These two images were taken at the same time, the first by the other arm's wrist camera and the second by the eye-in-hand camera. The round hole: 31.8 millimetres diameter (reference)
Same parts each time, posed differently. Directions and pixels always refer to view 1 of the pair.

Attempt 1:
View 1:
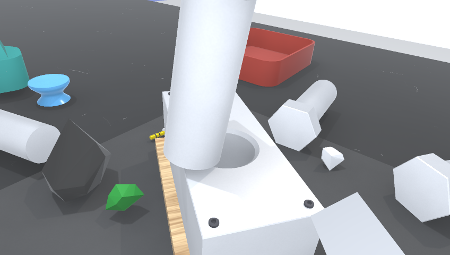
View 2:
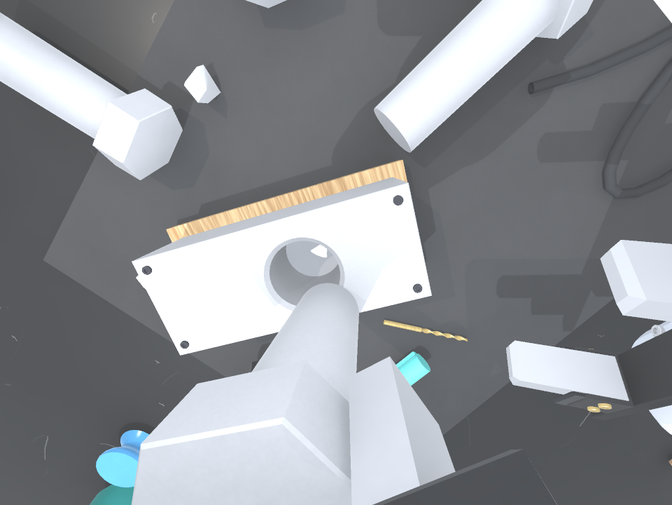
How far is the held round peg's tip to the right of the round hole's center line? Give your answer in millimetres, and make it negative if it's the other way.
-15.8

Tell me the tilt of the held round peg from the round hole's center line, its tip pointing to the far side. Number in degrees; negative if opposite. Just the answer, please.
-3
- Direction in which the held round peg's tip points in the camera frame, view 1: [-0.19, 0.87, 0.46]

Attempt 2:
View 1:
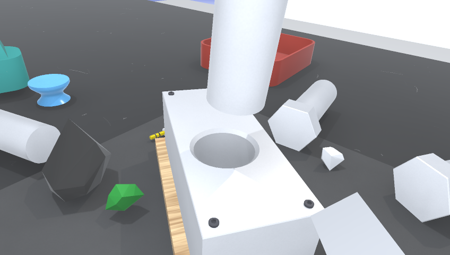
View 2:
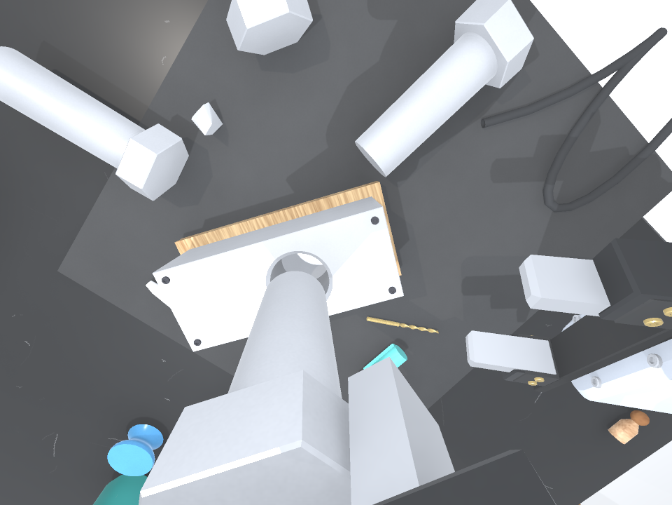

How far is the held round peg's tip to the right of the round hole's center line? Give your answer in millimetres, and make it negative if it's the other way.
3.6

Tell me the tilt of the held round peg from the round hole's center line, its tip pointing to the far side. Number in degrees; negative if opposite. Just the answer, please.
4
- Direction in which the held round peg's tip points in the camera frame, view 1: [-0.11, 0.80, 0.59]

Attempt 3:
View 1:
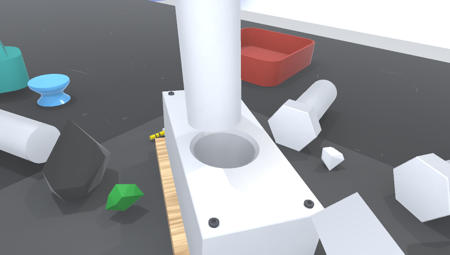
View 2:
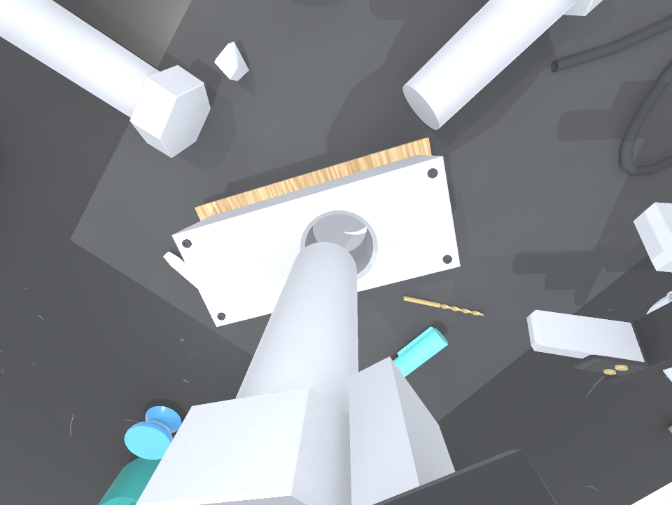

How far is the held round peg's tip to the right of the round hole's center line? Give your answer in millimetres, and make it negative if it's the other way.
-5.9

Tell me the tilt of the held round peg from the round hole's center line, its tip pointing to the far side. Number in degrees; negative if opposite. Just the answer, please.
-2
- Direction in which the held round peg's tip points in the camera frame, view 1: [0.04, 0.87, 0.49]

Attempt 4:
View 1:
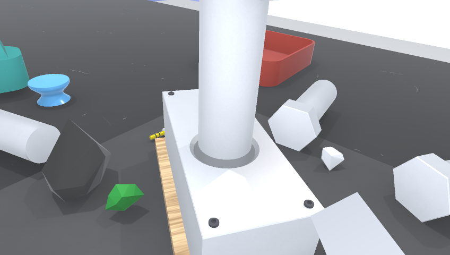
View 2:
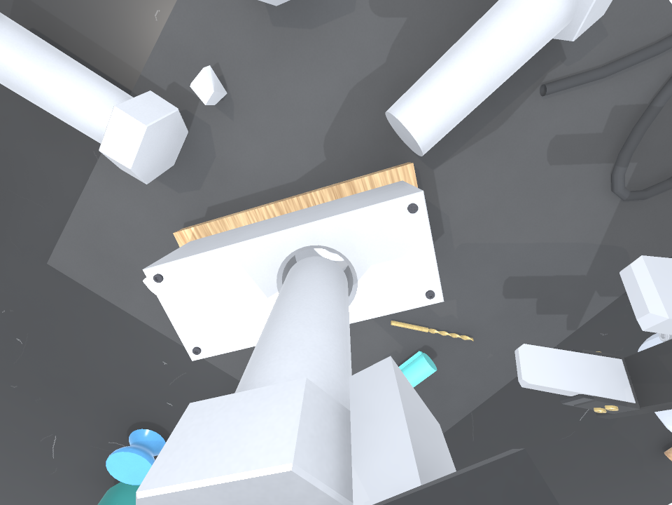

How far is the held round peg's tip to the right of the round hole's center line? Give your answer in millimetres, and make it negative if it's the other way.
0.0

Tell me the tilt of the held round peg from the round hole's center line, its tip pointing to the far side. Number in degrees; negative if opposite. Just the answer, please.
0
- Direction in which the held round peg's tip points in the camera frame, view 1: [-0.05, 0.85, 0.53]

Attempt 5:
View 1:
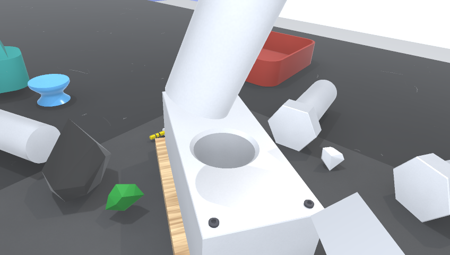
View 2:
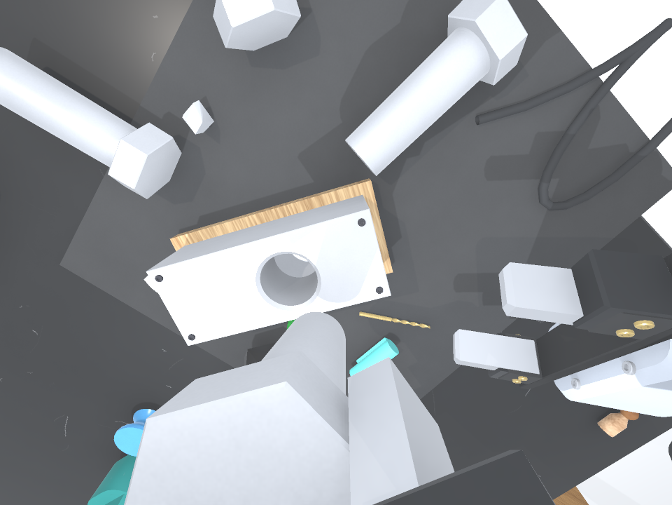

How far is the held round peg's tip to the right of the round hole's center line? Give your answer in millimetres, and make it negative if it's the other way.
-12.9

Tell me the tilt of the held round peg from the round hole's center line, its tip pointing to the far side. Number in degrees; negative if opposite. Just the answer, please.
-2
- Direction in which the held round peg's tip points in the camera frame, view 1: [-0.42, 0.79, 0.45]

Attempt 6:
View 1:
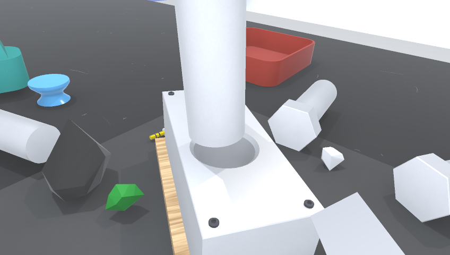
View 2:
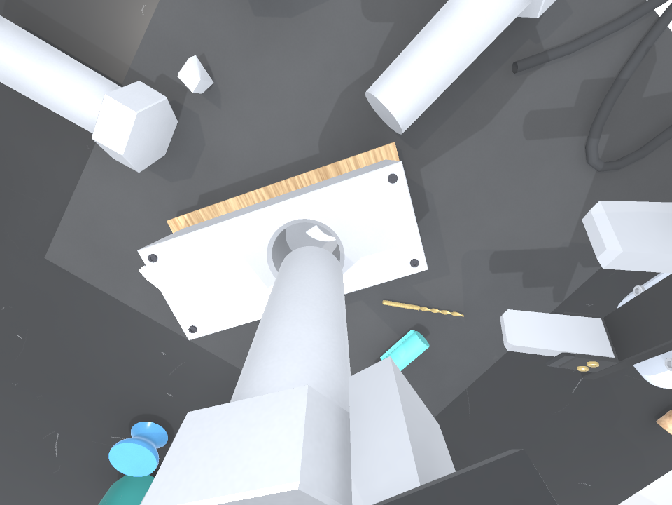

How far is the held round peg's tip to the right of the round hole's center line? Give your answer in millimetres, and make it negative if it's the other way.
-4.4

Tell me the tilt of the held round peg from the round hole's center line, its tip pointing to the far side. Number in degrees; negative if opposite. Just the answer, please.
1
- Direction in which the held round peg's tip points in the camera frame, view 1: [0.03, 0.84, 0.54]
